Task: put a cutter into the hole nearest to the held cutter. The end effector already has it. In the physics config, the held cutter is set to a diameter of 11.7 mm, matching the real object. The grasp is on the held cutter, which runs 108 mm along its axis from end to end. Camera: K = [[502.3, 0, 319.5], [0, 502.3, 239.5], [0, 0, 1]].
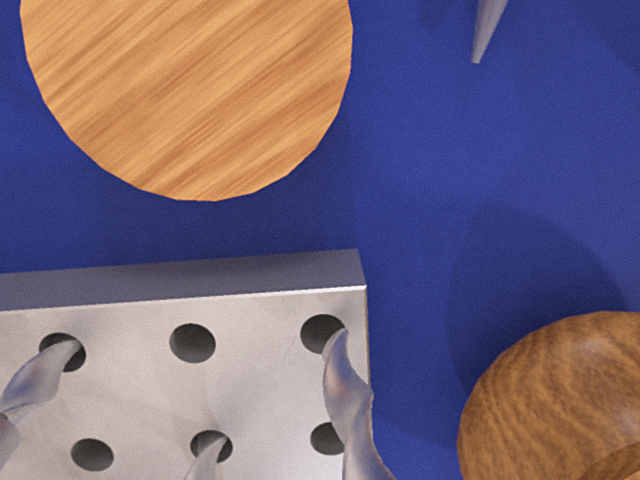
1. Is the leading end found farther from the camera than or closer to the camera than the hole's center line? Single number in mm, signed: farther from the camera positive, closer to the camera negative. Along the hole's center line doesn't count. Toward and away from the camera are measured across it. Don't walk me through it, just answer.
-0.8
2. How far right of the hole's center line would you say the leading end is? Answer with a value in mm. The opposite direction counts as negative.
3.2
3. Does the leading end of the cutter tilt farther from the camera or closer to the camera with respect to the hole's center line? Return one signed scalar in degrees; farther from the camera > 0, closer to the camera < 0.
-2
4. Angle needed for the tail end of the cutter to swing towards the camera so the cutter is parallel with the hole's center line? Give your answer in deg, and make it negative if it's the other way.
2
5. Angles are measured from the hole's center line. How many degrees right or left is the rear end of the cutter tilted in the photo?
6° right.
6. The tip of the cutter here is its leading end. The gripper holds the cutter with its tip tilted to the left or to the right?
The tip is tilted to the left.
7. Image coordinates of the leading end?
(335, 345)
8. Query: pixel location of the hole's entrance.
(323, 334)
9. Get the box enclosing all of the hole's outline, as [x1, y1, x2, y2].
[299, 313, 346, 354]
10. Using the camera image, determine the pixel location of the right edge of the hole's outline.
(346, 333)
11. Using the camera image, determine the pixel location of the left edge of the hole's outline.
(299, 336)
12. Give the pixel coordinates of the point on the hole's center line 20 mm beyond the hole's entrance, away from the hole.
(325, 376)
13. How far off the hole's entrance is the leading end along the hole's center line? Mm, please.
7.4 mm
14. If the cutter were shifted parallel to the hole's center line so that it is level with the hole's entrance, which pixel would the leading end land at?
(334, 331)
